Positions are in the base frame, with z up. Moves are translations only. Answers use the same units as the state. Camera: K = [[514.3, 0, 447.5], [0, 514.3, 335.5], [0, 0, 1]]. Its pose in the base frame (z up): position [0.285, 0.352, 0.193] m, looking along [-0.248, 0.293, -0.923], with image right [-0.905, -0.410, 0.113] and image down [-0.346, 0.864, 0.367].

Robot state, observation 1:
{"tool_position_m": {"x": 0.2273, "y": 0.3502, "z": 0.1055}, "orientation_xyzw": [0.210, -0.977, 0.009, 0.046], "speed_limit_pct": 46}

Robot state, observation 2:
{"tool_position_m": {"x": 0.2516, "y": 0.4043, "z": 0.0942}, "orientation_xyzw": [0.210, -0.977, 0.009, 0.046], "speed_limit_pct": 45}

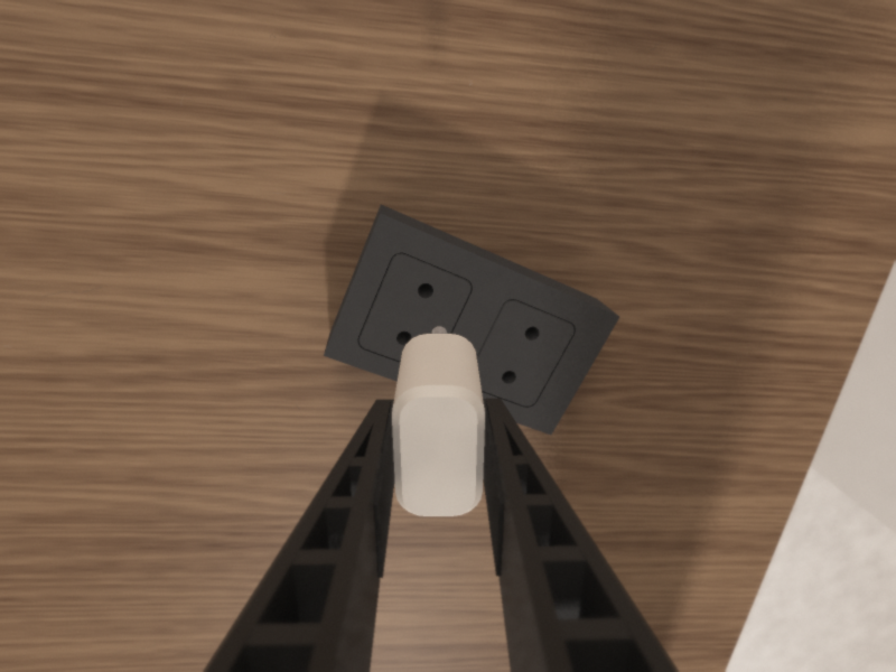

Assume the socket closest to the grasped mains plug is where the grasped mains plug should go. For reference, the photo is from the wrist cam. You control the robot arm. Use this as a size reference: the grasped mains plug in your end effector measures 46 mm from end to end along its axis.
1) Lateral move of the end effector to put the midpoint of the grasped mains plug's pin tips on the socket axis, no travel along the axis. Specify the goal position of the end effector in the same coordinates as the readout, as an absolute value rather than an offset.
{"x": 0.2573, "y": 0.4042, "z": 0.0942}
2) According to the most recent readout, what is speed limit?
45%
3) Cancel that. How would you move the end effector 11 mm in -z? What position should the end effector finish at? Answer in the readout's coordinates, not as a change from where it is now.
{"x": 0.2516, "y": 0.4043, "z": 0.0832}
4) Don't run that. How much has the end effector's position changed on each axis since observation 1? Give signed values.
{"x": 0.0243, "y": 0.0541, "z": -0.0113}
